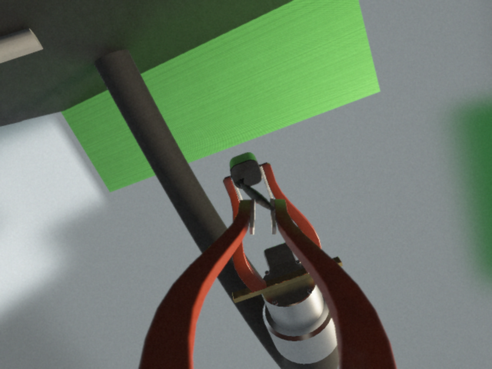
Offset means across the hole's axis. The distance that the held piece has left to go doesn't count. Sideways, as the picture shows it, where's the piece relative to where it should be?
Too far left

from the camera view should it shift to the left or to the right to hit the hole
to the right

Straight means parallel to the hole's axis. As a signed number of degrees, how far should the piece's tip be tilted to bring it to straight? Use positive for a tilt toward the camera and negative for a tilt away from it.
+3°

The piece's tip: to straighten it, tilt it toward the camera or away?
Toward, by 3°.

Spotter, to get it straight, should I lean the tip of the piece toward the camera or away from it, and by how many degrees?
Toward the camera, 3°

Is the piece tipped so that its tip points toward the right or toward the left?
Its tip points toward the left.
